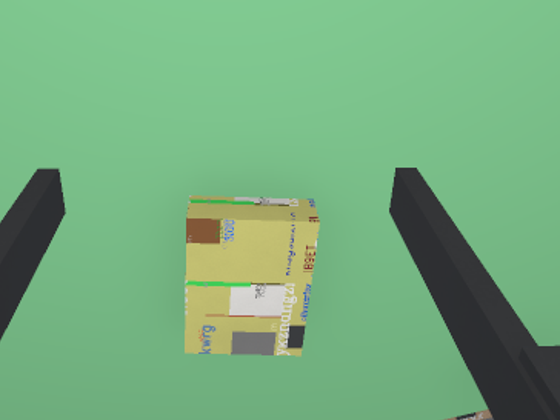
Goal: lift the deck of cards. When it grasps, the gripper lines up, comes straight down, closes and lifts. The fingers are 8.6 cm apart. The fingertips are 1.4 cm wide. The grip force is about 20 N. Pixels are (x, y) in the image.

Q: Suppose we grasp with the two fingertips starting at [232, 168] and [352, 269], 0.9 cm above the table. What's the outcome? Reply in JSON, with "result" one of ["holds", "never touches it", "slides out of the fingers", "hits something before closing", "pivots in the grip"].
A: {"result": "slides out of the fingers"}
